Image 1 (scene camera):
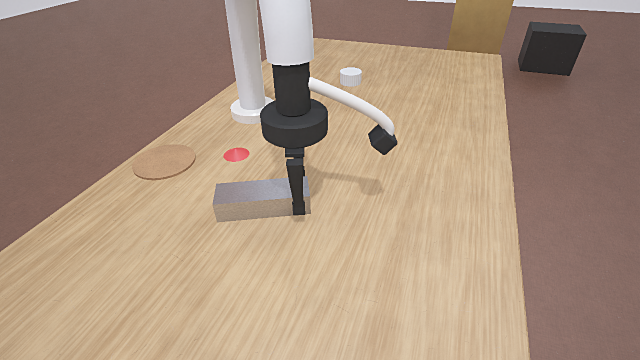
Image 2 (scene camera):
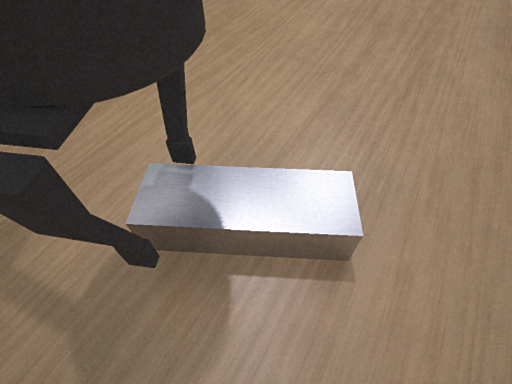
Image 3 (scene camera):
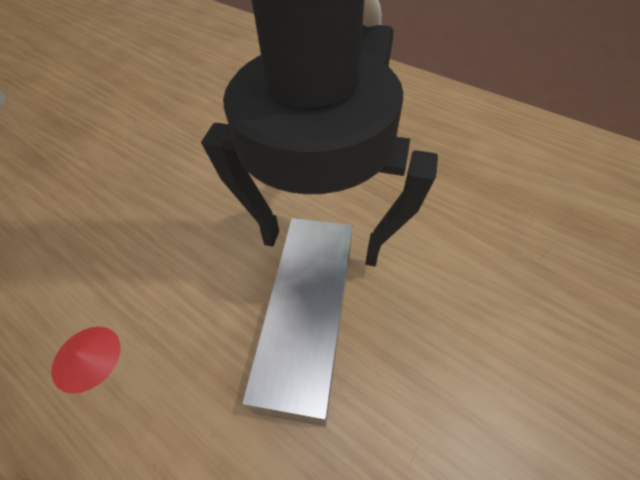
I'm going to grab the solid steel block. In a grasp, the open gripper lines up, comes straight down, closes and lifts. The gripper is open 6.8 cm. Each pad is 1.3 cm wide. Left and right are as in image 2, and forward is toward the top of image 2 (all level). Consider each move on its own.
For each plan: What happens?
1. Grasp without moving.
It swings in the fingers, since they grip too far from its center of mass.
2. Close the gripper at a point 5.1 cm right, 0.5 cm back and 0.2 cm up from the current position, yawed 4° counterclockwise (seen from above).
It's held firmly, and lifts cleanly.
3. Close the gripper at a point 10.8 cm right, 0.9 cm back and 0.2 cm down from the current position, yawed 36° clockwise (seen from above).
It slips out as the fingers close.
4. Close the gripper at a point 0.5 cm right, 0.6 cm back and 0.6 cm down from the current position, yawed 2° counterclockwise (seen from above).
It swings in the fingers, since they grip too far from its center of mass.
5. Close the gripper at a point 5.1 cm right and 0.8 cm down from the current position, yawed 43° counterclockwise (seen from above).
A finger hits the solid steel block on the way in.
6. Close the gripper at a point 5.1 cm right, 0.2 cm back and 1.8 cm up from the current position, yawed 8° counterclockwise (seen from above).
The fingers miss it, and close on air.
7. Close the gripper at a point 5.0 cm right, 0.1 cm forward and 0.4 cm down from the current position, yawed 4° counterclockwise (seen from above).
It's held firmly, and lifts cleanly.
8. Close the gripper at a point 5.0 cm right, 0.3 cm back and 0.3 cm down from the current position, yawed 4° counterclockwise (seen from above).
It's held firmly, and lifts cleanly.
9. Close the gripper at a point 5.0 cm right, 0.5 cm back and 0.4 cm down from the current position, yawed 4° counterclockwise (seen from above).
It's held firmly, and lifts cleanly.
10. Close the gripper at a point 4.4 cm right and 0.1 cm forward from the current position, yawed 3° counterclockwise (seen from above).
It's held firmly, and lifts cleanly.
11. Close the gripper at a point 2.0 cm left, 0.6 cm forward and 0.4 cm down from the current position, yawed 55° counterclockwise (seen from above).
A finger hits the solid steel block on the way in.
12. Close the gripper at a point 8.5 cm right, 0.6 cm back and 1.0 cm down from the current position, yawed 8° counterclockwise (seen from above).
It swings in the fingers, since they grip too far from its center of mass.
